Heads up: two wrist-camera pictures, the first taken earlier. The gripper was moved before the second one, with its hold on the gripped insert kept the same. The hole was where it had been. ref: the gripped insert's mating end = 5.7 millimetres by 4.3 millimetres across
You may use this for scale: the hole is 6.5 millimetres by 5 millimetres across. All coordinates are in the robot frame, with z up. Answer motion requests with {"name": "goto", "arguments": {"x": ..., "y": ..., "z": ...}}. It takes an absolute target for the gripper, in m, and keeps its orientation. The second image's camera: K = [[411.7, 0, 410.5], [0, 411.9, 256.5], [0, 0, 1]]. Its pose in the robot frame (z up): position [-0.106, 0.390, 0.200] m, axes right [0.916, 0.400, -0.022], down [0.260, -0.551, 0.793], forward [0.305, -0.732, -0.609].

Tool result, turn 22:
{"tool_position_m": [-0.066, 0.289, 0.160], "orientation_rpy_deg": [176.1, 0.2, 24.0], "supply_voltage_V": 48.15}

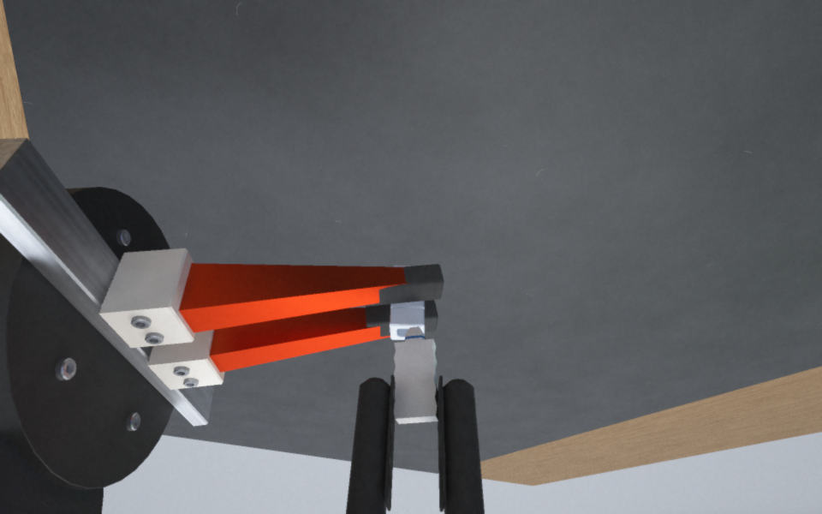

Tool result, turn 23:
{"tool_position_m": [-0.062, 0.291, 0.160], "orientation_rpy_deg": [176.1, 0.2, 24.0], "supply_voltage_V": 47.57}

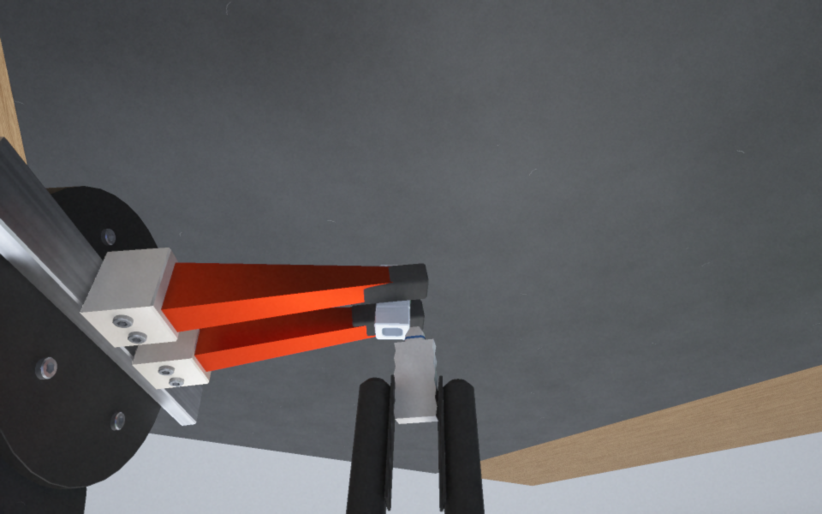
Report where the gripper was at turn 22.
[-0.066, 0.289, 0.160]
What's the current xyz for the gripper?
[-0.062, 0.291, 0.160]
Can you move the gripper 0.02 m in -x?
{"name": "goto", "arguments": {"x": -0.082, "y": 0.291, "z": 0.160}}
